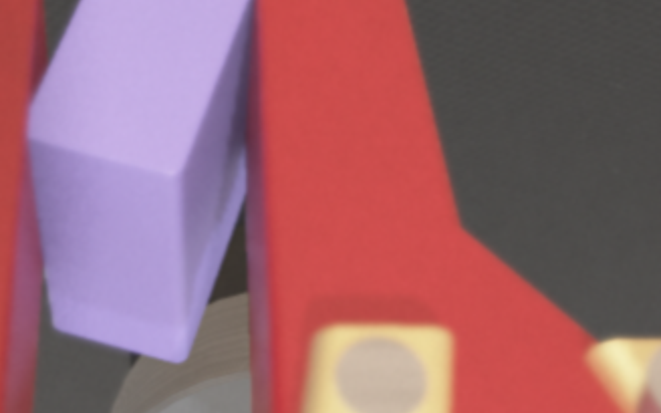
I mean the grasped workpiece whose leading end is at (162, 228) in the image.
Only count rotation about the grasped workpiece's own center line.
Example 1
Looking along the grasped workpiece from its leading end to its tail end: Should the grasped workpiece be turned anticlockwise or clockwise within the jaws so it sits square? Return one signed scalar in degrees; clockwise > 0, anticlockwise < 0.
+17.4
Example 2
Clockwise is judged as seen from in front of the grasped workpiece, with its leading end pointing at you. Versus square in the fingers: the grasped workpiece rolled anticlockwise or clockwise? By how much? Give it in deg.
Anticlockwise, 17.4 deg
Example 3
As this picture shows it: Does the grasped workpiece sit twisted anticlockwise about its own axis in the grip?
No
